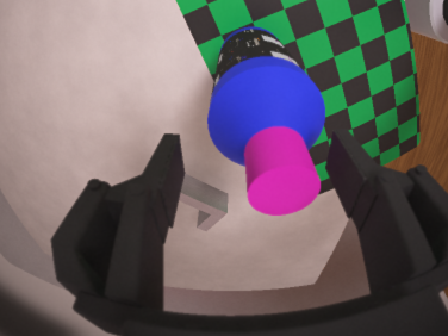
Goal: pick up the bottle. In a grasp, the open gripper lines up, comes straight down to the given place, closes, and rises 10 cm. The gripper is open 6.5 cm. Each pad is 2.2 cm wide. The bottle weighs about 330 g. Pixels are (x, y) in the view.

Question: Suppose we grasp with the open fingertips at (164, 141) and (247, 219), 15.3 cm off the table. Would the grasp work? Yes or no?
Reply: No
